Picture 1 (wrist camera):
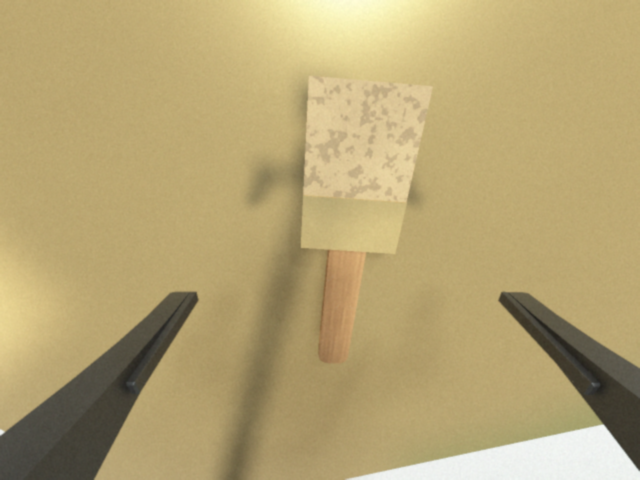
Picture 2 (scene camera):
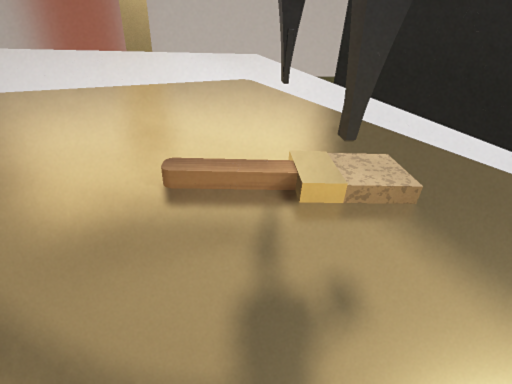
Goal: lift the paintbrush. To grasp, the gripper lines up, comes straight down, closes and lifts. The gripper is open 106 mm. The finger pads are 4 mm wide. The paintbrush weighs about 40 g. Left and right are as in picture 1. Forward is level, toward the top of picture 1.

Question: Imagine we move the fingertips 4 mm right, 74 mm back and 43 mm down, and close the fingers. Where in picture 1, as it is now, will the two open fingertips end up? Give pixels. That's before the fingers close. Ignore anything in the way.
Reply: (257, 346) and (427, 346)

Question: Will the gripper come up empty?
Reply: No.
